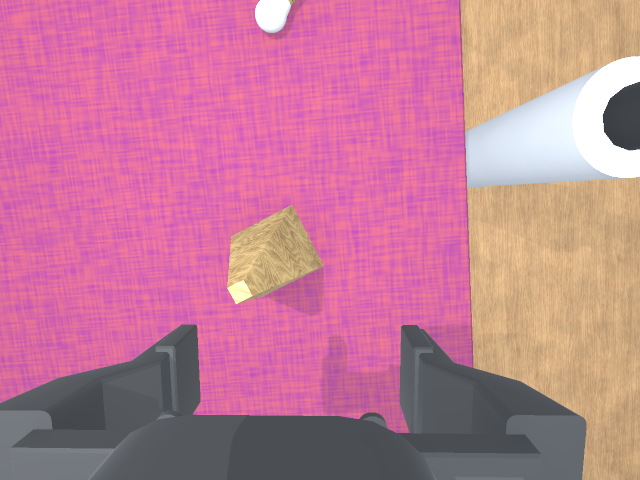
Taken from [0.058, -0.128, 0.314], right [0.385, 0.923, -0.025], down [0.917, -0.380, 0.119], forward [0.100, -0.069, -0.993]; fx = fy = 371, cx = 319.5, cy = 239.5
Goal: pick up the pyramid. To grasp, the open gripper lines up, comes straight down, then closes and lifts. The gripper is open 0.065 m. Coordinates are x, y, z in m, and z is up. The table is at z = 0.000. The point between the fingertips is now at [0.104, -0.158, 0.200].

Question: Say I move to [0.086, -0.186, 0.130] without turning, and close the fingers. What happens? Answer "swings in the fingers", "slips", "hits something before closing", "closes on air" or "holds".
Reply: holds

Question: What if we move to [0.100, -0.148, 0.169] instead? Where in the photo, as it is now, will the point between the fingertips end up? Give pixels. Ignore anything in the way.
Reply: [323, 310]

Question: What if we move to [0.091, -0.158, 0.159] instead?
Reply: [294, 294]

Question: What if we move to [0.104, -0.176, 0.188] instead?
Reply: [255, 367]

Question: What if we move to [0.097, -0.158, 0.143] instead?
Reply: [303, 297]

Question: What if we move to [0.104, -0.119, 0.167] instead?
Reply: [394, 293]

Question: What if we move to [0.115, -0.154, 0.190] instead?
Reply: [323, 374]

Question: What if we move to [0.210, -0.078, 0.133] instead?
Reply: [531, 432]

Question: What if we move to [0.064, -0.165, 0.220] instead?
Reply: [205, 270]
